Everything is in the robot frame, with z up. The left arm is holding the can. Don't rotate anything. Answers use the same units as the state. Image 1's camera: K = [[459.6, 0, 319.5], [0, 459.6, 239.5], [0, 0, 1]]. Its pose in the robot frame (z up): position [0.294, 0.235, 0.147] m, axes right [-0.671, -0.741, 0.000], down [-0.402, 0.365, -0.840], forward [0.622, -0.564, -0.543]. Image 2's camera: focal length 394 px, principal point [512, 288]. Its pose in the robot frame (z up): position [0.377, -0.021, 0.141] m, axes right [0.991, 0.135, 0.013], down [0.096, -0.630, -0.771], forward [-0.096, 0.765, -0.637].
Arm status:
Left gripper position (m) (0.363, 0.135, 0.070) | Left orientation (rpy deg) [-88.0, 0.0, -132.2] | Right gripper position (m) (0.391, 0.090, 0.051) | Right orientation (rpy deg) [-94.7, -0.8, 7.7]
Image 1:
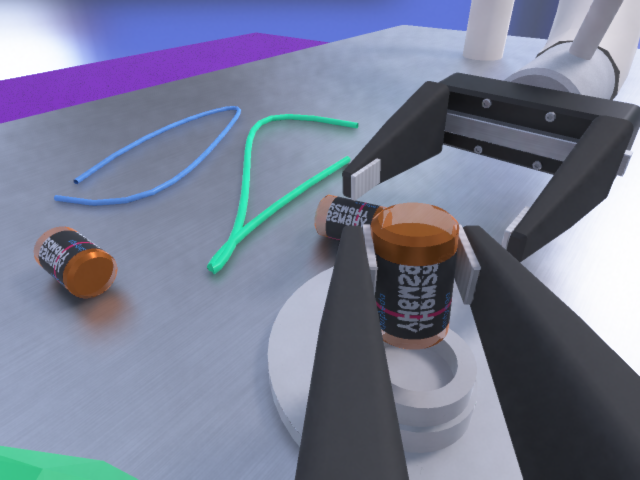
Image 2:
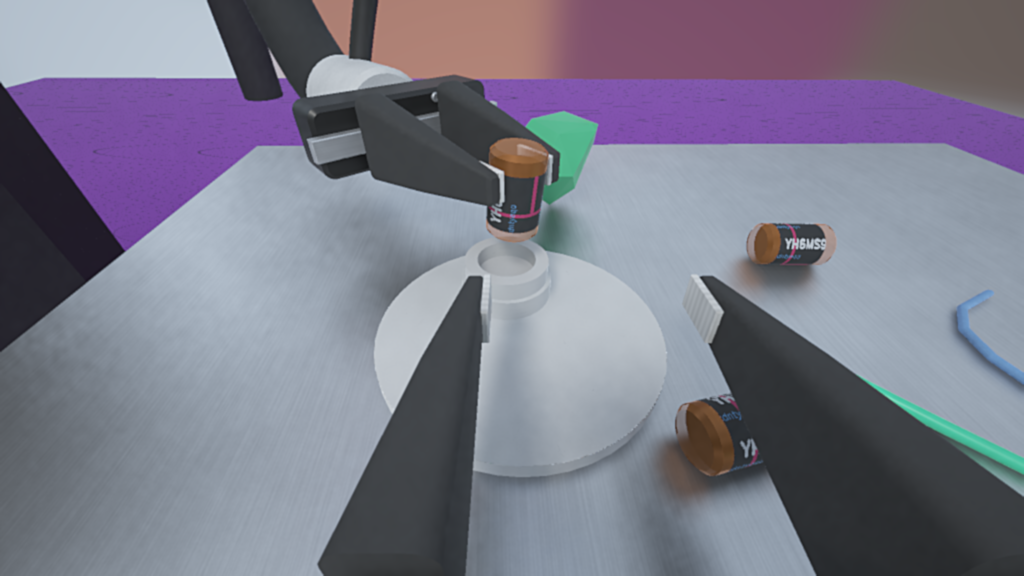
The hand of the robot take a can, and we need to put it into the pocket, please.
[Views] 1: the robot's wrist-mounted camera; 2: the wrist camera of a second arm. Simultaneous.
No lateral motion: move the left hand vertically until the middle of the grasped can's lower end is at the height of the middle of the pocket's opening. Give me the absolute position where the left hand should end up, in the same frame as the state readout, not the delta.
(0.363, 0.135, 0.055)
